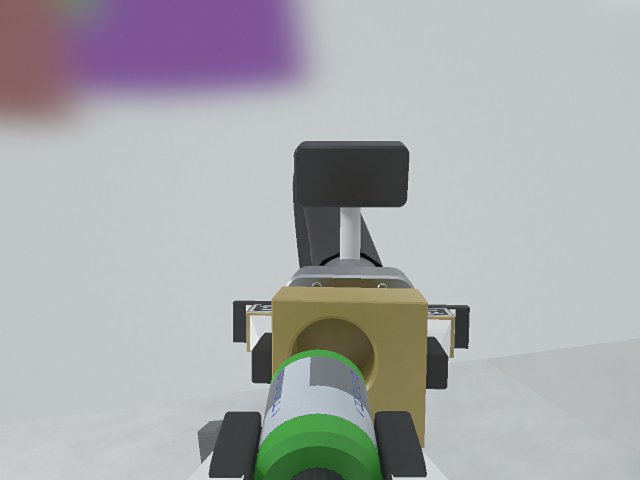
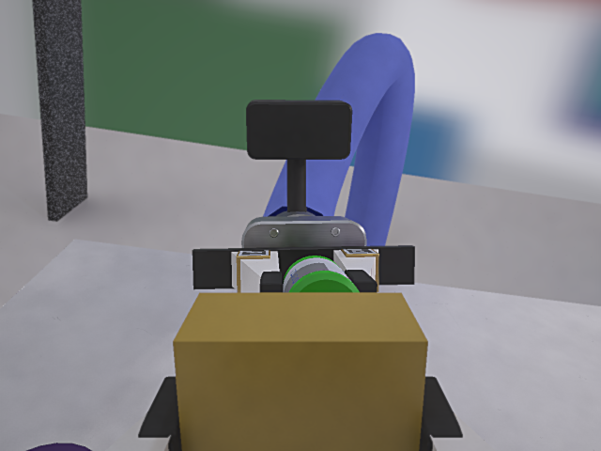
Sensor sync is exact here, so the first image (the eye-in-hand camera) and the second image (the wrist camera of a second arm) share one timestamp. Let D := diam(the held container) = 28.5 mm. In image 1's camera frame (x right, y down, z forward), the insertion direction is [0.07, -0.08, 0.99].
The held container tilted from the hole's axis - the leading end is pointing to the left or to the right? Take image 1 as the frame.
Left

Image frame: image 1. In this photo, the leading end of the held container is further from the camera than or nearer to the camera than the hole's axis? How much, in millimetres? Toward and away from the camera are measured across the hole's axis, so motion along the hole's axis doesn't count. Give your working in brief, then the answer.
Image 1: leading end at x=317, y=390, hole at x=332, y=360
Image 2: leading end at x=325, y=313, hole at x=319, y=361
Let g be the gap along the axis, d the offset away from image 1's camera, and s the offset to the right in image 1
s ≈ -3.4 mm
In image 1 it looks 8.9 mm out along the axis: 0.33 g + 0.94 d + 0.03 s = 8.9
In image 2 it looks 15.9 mm out along the axis: 0.54 g - 0.84 d - 0.05 s = 15.9
Solving: g = 28.5 mm, d = -0.4 mm
Answer: 0.4 mm nearer

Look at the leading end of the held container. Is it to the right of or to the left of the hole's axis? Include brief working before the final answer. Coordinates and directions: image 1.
Leading end at x=317, y=390, hole at x=332, y=360
Gap along the axis ≈ 28.5 mm
Pushed straight in, it lands at x=323, y=358
Its miss has a component of 9.4 px to the left
Scale that way ≈ 2.79 px/mm
Offset = 9.4 / 2.79 = 3.4 mm
Answer: Left

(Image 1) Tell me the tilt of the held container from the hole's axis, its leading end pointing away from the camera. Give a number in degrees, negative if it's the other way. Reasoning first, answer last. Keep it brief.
Leading end at x=317, y=390
30 mm back along its center line: x=317, y=461
If it were straight, that would be at x=308, y=441
The difference has a component of 18.9 px further from the camera
At about 4.08 px/mm, that's 18.9 / 4.08 = 4.6 mm
Its rear end leans asin(4.6 / 30) = 9° that way, so its leading end points nearer to the camera
Answer: -9
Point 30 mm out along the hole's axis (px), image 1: x=328, y=395
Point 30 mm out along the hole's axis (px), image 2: x=316, y=313
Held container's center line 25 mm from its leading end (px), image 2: x=317, y=295
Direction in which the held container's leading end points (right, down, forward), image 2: [0.07, 0.10, -0.99]
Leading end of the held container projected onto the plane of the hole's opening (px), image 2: x=331, y=358
